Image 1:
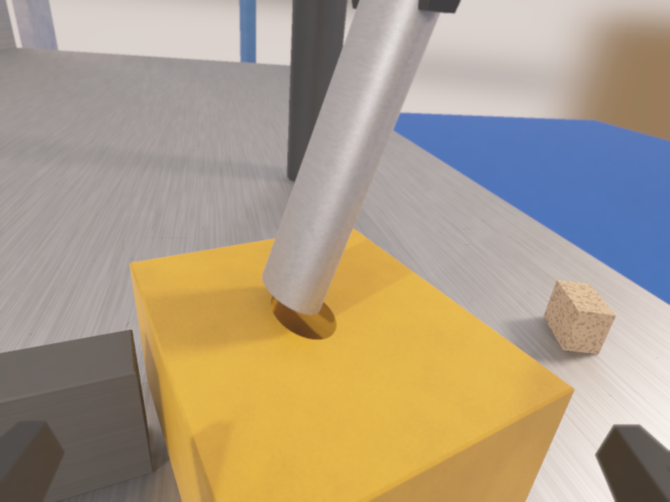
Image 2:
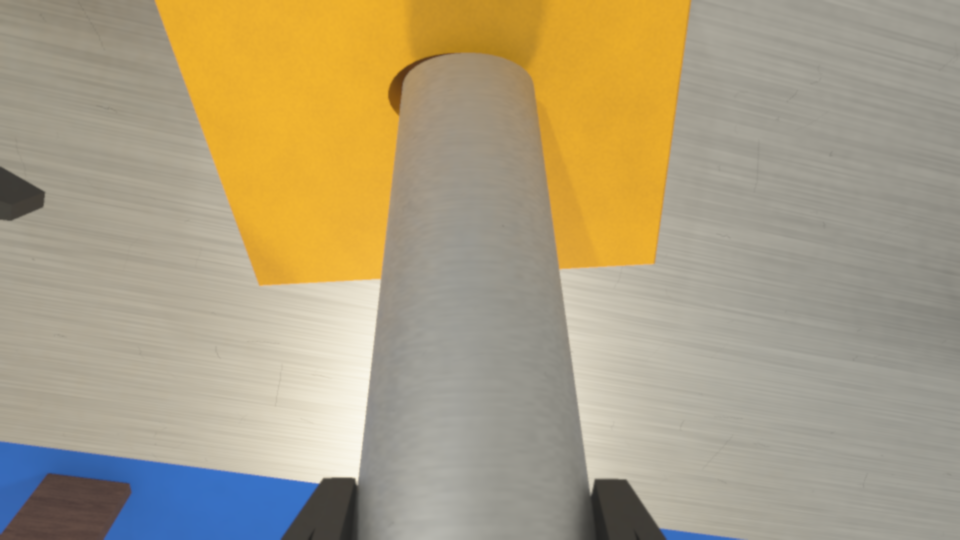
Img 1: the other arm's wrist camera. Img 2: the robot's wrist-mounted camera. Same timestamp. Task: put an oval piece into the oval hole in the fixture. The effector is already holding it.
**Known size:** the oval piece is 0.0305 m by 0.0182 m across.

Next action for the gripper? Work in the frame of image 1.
Tilt the oval piece's rear end 17° left and 9° closer to the camera, pivoting on its tip. Twist it 4° counterclockwise, as seen from its rear end. Shift the oval piece 0.44 cm right and 0.29 cm closer to the camera. Then slide it straight in.
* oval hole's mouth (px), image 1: [302, 311]
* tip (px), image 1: [290, 290]
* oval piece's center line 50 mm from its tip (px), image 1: [345, 146]
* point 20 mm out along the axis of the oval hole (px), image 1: [305, 259]
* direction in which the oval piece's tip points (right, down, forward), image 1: [-0.36, 0.89, 0.27]
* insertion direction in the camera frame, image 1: [-0.08, 0.89, 0.45]
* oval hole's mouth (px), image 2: [451, 93]
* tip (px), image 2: [468, 89]
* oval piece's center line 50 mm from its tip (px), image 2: [470, 257]
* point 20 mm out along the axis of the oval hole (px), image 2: [447, 120]
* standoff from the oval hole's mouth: 0.65 cm
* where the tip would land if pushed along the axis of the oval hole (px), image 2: [469, 81]
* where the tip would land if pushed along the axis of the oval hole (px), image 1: [289, 306]
